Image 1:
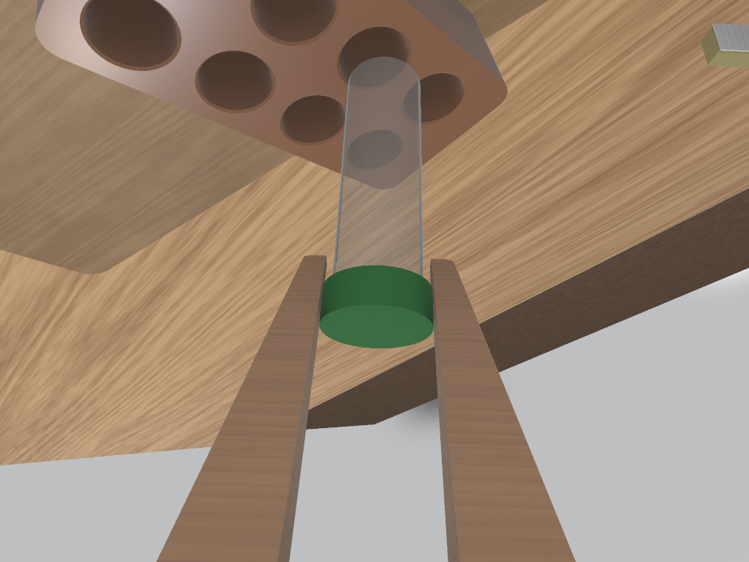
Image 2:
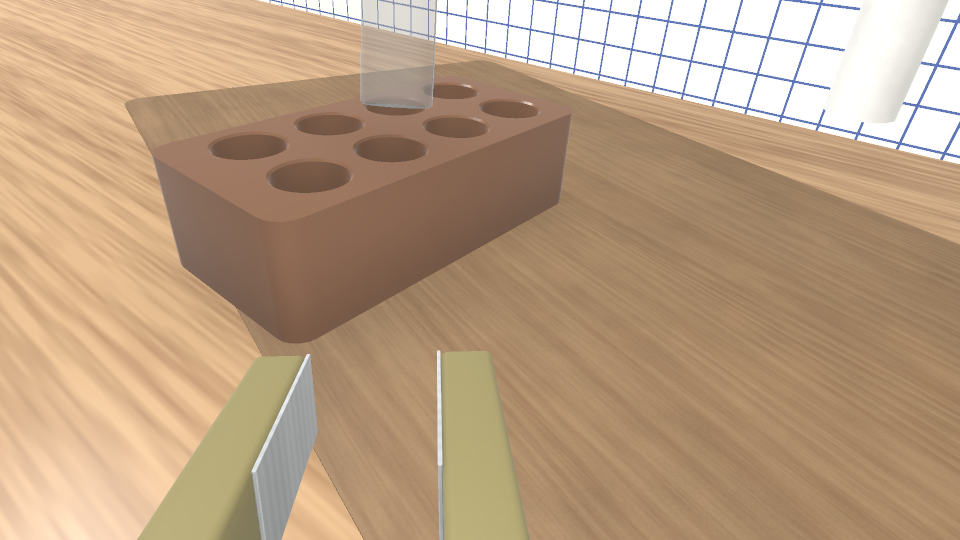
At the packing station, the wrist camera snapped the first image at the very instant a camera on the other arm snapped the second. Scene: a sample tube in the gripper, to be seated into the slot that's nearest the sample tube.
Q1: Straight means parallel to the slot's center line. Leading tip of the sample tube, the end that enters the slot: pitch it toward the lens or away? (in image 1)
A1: Toward the lens

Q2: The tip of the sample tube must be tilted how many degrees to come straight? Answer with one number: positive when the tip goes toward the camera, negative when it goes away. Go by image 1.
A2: +6°

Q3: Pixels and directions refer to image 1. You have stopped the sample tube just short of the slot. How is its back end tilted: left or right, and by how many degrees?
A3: Left, 14°

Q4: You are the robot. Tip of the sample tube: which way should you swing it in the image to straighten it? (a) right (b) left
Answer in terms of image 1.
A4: b

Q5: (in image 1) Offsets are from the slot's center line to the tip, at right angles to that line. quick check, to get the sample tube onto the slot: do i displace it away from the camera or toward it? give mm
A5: away from the camera, 2.3 mm

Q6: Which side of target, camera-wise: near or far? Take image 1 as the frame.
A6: Near.

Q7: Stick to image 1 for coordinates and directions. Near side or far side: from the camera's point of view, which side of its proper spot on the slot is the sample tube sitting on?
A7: Near side
